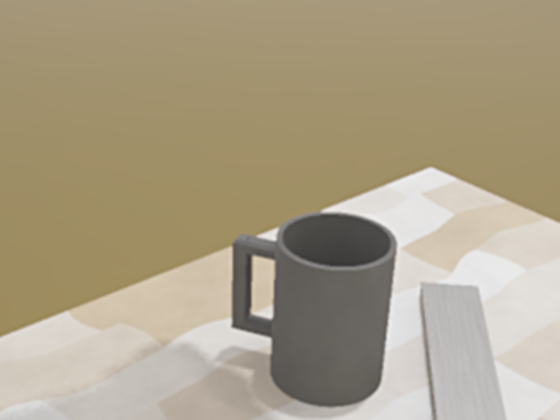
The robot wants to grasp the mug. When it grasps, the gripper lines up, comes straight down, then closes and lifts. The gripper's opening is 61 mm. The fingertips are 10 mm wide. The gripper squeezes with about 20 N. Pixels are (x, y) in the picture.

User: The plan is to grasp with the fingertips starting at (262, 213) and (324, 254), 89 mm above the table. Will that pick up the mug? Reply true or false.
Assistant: true
